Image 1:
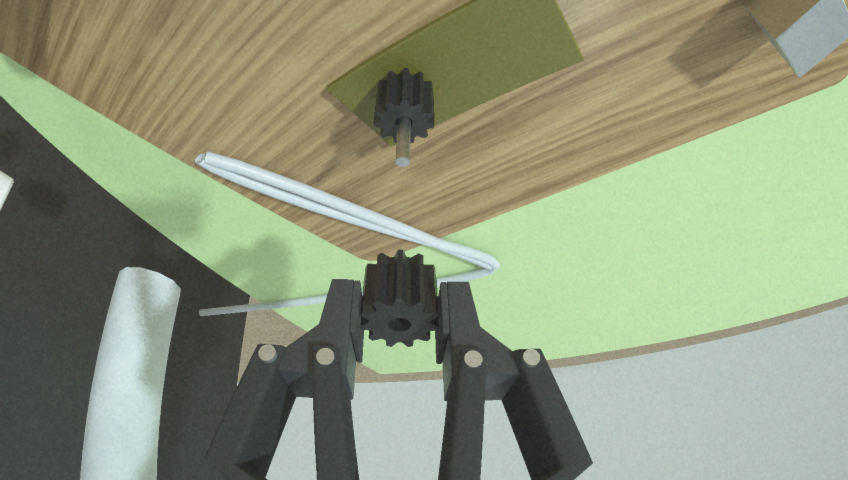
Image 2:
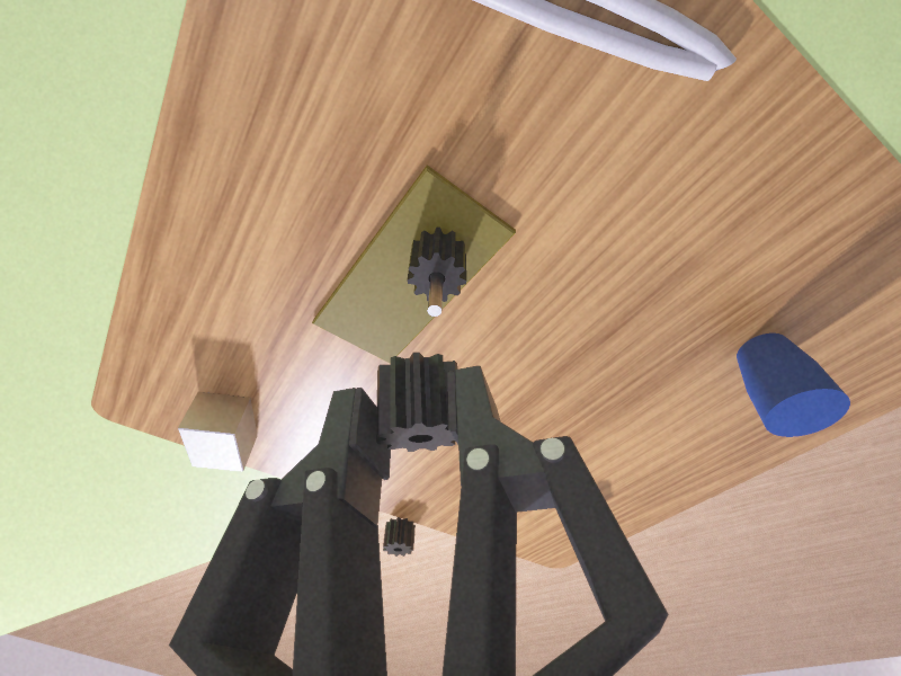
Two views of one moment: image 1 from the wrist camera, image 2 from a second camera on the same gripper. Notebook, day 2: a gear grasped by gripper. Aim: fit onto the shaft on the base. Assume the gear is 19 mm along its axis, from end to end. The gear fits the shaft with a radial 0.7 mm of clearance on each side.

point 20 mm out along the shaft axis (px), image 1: (401, 209)
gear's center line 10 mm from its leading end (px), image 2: (419, 405)
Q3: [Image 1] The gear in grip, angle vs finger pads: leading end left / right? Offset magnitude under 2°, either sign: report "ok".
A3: ok
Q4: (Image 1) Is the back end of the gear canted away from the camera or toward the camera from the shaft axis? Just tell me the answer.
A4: toward
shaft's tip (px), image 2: (434, 310)
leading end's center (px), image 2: (418, 371)
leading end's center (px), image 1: (400, 276)
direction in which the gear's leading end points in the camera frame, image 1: [-0.03, -0.66, 0.75]
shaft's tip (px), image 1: (402, 162)
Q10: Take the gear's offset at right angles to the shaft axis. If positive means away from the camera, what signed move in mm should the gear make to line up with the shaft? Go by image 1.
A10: -9.8 mm
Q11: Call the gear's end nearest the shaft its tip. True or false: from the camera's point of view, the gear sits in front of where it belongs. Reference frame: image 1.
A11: False
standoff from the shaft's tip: 38.6 mm
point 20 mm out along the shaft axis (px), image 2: (432, 349)
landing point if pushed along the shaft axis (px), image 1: (402, 179)
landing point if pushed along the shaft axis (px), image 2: (425, 289)
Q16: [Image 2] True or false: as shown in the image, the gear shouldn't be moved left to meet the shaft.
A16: True
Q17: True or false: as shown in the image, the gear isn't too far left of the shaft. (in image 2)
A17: False
